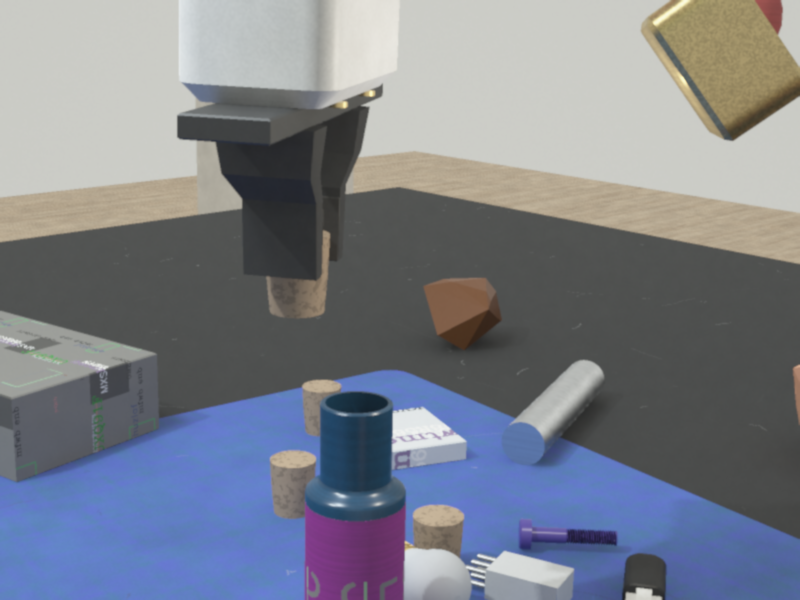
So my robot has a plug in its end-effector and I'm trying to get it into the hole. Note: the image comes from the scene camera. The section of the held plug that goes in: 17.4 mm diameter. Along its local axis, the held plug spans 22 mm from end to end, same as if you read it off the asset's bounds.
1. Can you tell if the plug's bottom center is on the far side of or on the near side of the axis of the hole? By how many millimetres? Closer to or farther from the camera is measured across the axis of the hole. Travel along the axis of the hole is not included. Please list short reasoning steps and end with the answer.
Bottom at (297, 310), hole at (356, 402)
Gap along the axis ≈ 27.0 mm
Pushed straight in, it lands at (297, 400)
Its miss has a component of 2.0 px to the far side
Scale that way ≈ 1.16 px/mm
Offset = 2.0 / 1.16 = 1.7 mm
=> far side, 1.7 mm

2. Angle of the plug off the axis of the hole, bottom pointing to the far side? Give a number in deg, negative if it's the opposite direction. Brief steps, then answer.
If it were straight, the plug would be seen about 75° from end-on
It's seen about 75° from end-on
Its upper end leans 75 - 75 = 0°
=> 0

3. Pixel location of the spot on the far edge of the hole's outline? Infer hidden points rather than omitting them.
(356, 392)

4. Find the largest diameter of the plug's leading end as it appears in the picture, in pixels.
54 px

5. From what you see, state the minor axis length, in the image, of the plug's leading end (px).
14 px

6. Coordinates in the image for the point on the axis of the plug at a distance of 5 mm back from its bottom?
(297, 293)

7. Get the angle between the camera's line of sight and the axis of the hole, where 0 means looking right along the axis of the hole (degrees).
70°

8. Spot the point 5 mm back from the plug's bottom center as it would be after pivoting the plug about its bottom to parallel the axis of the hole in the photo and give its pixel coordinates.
(297, 293)
